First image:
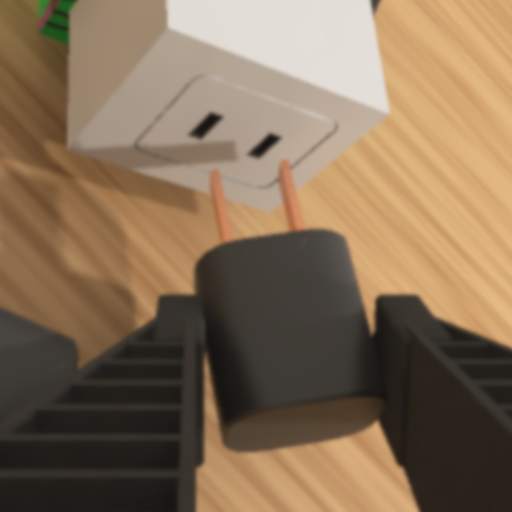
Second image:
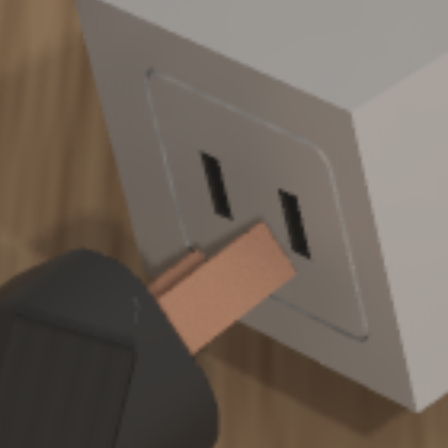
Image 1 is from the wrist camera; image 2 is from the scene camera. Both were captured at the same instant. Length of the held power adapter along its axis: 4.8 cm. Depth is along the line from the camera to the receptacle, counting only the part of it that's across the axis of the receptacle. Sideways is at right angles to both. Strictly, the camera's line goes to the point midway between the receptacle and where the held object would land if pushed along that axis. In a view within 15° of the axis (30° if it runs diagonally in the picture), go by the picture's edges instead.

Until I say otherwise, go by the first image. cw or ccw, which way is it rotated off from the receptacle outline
ccw

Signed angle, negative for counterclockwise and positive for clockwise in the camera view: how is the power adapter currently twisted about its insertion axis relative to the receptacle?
-32°

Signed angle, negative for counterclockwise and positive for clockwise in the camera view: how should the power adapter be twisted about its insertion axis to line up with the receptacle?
32°

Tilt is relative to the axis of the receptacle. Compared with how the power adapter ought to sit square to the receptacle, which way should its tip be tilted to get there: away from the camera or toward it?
Away from the camera

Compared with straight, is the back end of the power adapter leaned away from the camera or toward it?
Away from the camera

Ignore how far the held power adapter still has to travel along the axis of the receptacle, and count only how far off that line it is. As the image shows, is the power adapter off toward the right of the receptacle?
Yes

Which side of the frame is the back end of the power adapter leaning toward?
Right

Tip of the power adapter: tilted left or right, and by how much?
Left by 7°

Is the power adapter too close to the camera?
No.

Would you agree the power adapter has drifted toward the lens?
No

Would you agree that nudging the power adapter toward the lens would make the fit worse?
No
